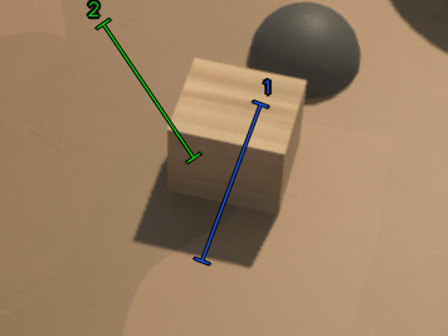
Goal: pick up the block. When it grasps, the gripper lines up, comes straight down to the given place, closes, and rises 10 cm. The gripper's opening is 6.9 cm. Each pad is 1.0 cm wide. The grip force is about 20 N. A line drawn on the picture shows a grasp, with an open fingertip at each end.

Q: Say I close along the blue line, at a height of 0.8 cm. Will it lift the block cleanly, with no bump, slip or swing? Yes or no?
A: Yes
